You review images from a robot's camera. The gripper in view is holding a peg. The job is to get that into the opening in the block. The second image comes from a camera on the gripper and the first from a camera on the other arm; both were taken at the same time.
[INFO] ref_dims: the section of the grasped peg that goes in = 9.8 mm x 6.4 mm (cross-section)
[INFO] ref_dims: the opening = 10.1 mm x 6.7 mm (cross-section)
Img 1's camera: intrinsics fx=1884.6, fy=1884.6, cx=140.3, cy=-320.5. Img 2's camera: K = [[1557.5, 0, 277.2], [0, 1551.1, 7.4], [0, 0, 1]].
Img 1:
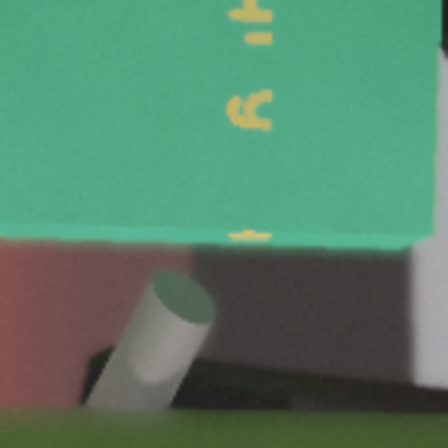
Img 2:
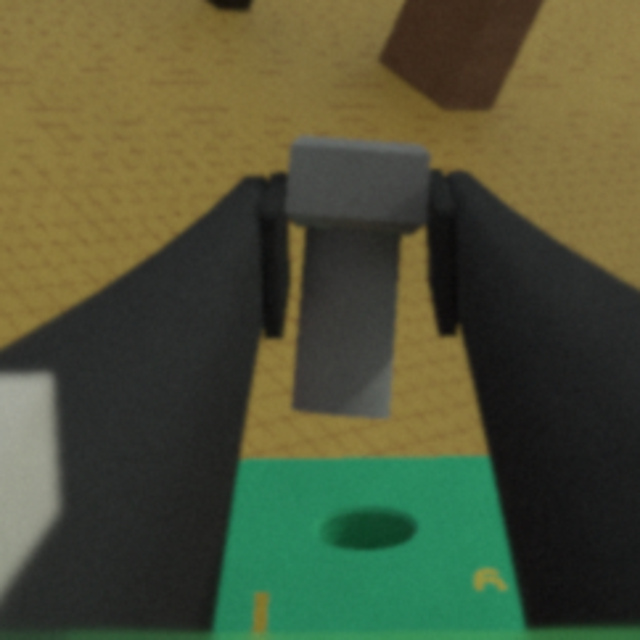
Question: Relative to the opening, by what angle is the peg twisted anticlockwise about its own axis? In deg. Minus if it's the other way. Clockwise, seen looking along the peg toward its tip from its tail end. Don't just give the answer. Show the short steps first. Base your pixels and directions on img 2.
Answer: Across its tip, its midline runs from [291, 409] to [388, 417]
Matched to the opening, that would run from [291, 409] to [388, 417]
So it's rolled about 0°
=> 0

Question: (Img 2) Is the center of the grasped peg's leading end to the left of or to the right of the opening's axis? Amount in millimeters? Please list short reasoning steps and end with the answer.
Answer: Tip at [340, 413], opening at [365, 527]
Gap along the axis ≈ 15.3 mm
Pushed straight in, it lands at [344, 544]
Its miss has a component of 21.4 px to the left
Scale that way ≈ 9.72 px/mm
Offset = 21.4 / 9.72 = 2.2 mm
=> left, 2.2 mm

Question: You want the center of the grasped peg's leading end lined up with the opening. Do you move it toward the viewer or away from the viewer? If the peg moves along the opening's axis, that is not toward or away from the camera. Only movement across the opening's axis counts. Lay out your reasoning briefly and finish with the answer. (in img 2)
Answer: Img 2: tip at [340, 413], opening at [365, 527]
Img 1: tip at [184, 296], opening at [150, 143]
Let g be the gap along the axis, d the offset away from img 2's camera, and s the offset to the right in img 2
s ≈ -2.2 mm
In img 2 it looks 10.8 mm out along the axis: 0.81 g + 0.58 d = 10.8
In img 1 it looks 3.0 mm across the axis (right is positive): -1.0 d - 0.07 s = 3.0
Solving: g = 15.4 mm, d = -2.8 mm
=> away

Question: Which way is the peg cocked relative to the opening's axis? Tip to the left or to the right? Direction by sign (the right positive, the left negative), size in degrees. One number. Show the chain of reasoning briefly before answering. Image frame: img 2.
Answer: Tip at [340, 413]
20 mm back along its center line: [354, 211]
If it were straight, that would be at [334, 229]
The difference has a component of 20.9 px to the right
At about 10.17 px/mm, that's 20.9 / 10.17 = 2.1 mm
Its tail end leans asin(2.1 / 20) = 6° that way, so its tip points to the left
=> -6

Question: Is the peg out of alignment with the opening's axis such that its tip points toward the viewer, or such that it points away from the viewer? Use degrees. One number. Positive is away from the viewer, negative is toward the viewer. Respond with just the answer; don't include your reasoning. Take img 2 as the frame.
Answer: -27

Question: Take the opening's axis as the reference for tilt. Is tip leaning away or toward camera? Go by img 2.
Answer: toward

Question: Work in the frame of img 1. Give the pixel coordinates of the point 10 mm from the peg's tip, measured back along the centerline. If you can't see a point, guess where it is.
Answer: [133, 392]

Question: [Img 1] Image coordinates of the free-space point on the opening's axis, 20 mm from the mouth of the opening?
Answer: [150, 357]

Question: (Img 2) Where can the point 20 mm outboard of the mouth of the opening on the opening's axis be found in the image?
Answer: [360, 356]

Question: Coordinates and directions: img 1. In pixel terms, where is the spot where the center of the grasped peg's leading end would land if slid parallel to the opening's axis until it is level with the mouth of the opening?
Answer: [184, 134]

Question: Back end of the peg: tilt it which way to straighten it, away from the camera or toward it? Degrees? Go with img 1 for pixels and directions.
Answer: Away from the camera, 5°
